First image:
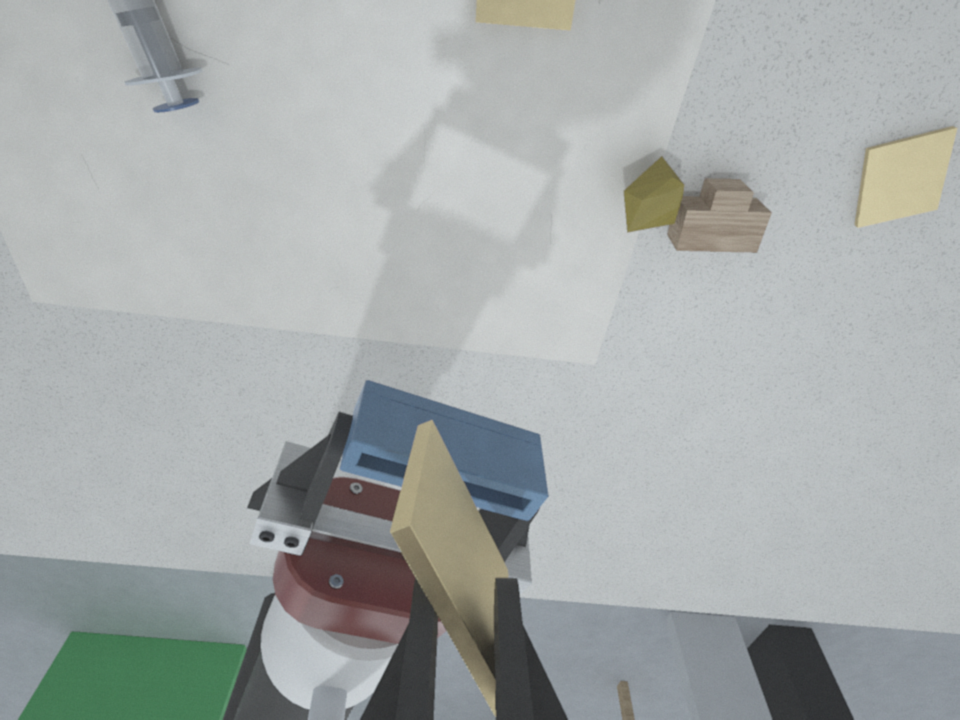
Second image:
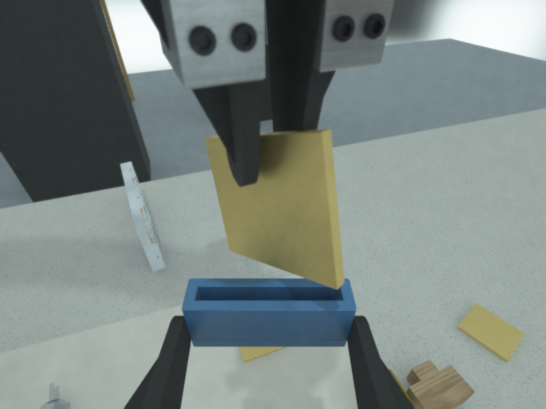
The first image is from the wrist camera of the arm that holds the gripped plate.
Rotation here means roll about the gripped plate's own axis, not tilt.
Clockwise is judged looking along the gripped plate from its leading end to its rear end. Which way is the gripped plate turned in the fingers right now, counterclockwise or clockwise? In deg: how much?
clockwise, 25 deg

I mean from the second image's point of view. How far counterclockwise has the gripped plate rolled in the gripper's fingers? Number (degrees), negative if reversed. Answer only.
25

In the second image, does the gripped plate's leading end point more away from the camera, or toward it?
away

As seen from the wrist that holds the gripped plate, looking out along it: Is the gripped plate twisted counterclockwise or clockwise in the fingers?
counterclockwise

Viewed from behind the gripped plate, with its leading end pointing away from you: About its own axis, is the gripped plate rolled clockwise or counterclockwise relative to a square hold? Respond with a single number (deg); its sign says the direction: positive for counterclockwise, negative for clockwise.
25
